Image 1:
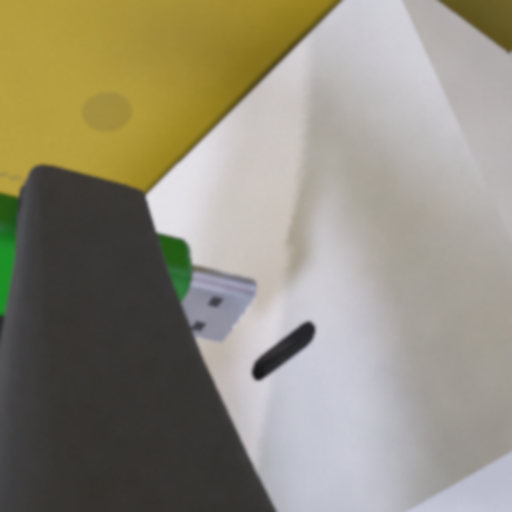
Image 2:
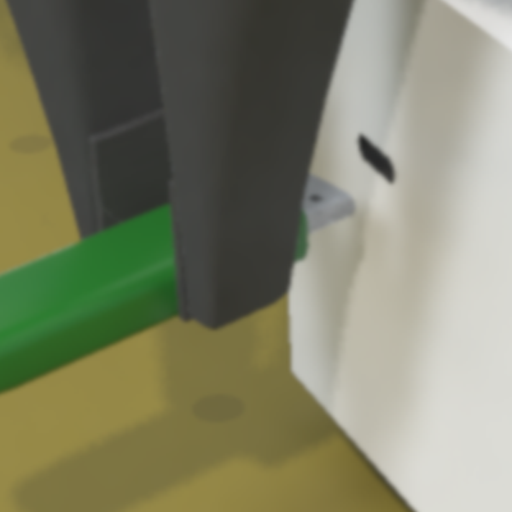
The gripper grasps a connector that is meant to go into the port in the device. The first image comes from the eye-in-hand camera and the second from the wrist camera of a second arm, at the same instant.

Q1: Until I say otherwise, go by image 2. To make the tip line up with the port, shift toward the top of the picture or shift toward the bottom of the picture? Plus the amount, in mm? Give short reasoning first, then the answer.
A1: Tip at [329, 192], port at [376, 158]
Gap along the axis ≈ 5.1 mm
Pushed straight in, it lands at [376, 181]
Its miss has a component of 22.2 px toward the bottom of the picture
Scale that way ≈ 10.31 px/mm
Offset = 22.2 / 10.31 = 2.2 mm
So: Up, 2.2 mm
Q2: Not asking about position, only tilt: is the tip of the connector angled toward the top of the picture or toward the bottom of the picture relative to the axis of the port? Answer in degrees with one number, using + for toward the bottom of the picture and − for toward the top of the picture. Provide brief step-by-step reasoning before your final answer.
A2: Tip at [329, 192]
30 mm back along its center line: [81, 299]
If it were straight, that would be at [39, 258]
The difference has a component of 47.8 px toward the bottom of the picture
At about 10.95 px/mm, that's 47.8 / 10.95 = 4.4 mm
Its back end leans asin(4.4 / 30) = 8° that way, so its tip points toward the top of the picture
So: -8
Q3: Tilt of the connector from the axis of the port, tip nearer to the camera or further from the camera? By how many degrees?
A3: Further, 14°
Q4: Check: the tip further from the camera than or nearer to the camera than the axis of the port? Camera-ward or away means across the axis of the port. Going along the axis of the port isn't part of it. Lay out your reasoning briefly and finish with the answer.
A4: Image 2: tip at [329, 192], port at [376, 158]
Image 1: tip at [238, 311], port at [282, 351]
Let g be the gap along the axis, d the offset away from image 2's camera, and s the offset downward in image 2
s ≈ 2.2 mm
In image 2 it looks 5.2 mm out along the axis: 0.92 g + 0.38 d = 5.2
In image 1 it looks -1.6 mm across the axis (down is positive): -0.98 d - 0.19 s = -1.6
Solving: g = 5.2 mm, d = 1.2 mm
So: Further
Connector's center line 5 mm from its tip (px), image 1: [189, 299]
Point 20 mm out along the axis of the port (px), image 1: [111, 269]
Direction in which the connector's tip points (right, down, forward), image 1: [0.95, 0.23, 0.23]
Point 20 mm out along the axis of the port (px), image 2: [187, 201]
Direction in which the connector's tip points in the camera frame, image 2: [0.75, -0.42, 0.50]
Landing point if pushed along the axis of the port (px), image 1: [278, 331]
